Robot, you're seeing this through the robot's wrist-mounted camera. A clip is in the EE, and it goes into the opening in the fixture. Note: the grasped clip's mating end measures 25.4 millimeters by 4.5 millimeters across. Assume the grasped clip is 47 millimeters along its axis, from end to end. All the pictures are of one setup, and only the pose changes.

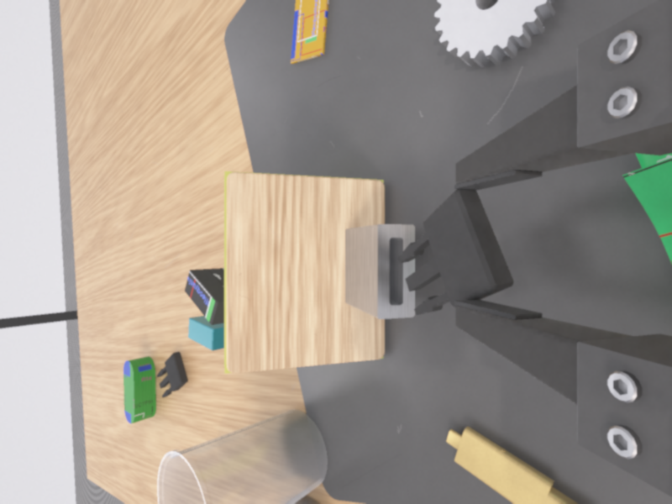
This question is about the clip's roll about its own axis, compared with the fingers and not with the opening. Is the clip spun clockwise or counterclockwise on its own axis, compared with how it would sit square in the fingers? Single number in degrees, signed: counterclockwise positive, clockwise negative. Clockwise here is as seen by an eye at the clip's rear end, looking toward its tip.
9
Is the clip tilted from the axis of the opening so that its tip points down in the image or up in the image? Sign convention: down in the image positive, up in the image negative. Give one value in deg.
21
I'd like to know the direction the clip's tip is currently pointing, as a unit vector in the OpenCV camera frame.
[-0.24, 0.37, 0.89]

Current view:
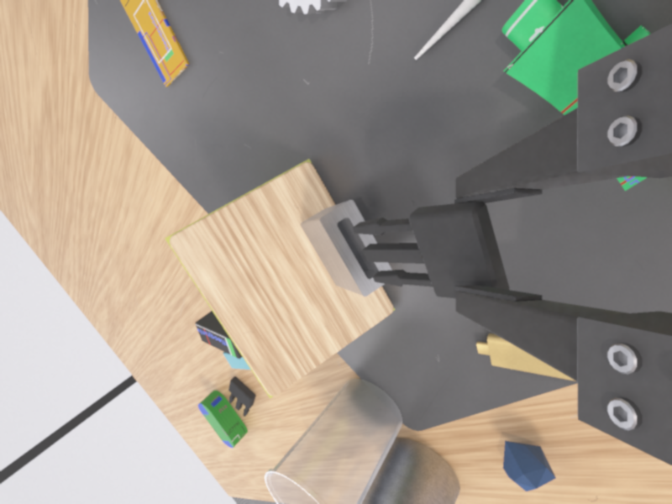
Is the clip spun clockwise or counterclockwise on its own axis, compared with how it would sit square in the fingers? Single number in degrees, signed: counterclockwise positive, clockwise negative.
30
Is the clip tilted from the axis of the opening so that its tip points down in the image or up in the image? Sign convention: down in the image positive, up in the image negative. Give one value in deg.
2
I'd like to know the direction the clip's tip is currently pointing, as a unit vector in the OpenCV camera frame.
[-0.67, 0.01, 0.74]

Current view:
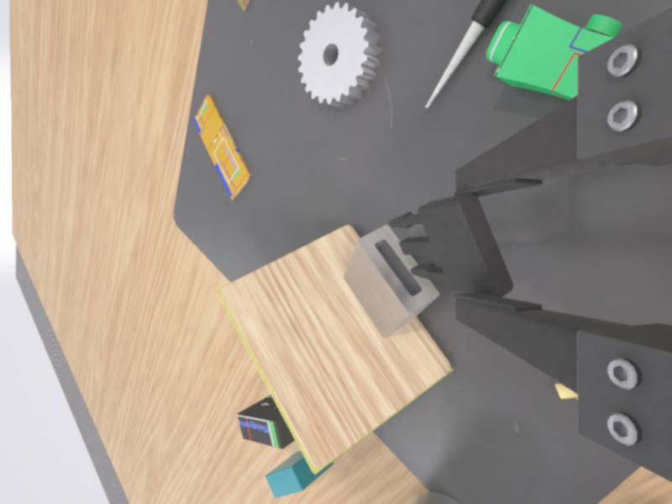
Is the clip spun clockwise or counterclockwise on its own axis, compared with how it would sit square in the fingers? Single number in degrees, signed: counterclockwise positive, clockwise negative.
26
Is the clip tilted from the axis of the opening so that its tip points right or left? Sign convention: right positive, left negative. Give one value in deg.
-10
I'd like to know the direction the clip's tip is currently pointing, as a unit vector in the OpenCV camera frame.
[-0.30, 0.00, 0.96]

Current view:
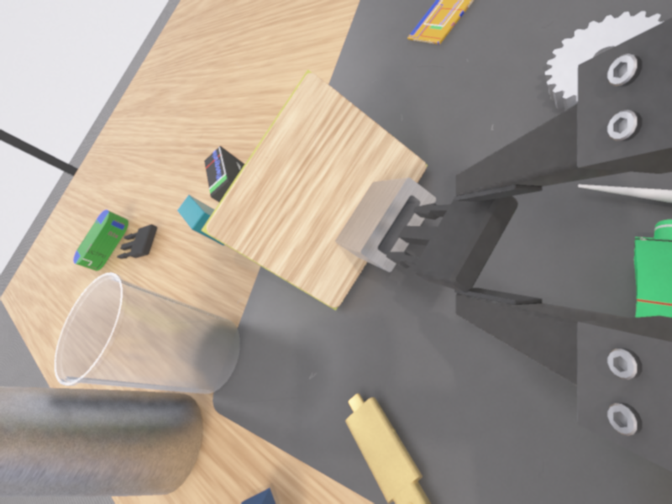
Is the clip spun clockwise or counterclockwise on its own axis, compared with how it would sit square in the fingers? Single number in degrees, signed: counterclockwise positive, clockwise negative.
-32
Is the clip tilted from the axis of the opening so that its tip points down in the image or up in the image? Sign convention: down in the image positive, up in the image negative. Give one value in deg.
3
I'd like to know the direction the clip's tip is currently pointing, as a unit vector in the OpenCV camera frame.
[-0.30, -0.06, 0.95]

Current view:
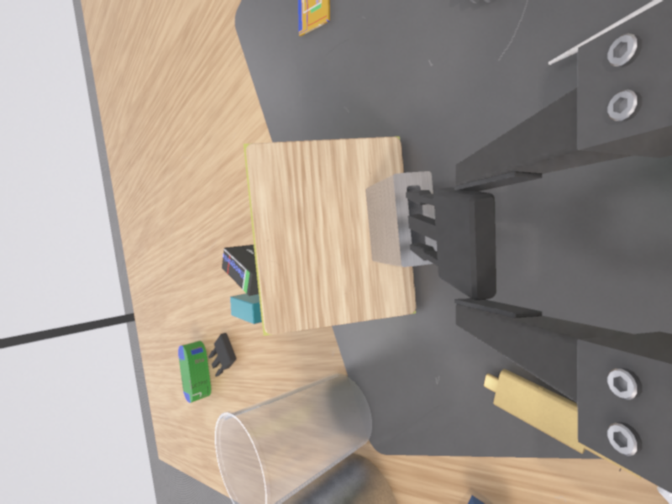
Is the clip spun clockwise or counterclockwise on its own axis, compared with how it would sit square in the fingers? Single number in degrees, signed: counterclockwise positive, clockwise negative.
10
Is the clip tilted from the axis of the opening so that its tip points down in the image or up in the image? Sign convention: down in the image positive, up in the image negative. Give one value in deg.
-12
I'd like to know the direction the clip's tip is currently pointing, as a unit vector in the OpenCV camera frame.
[-0.22, -0.22, 0.95]

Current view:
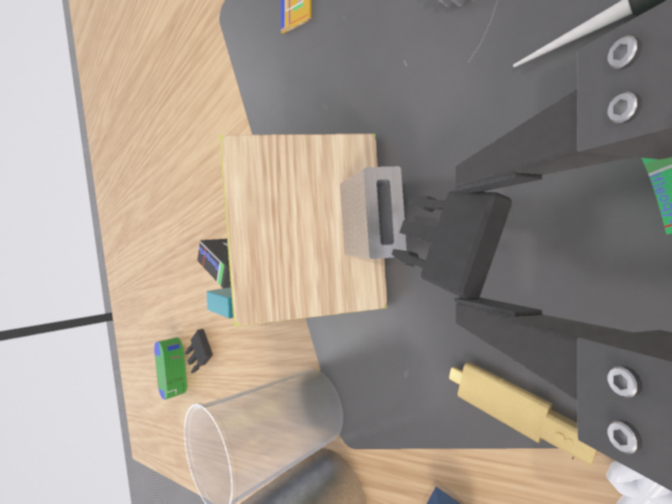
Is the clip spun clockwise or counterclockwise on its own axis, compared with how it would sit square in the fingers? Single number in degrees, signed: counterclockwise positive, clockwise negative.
-16
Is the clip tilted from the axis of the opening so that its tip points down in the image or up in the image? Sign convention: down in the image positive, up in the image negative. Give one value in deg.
-9
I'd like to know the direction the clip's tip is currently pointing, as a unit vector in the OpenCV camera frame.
[-0.29, -0.15, 0.94]
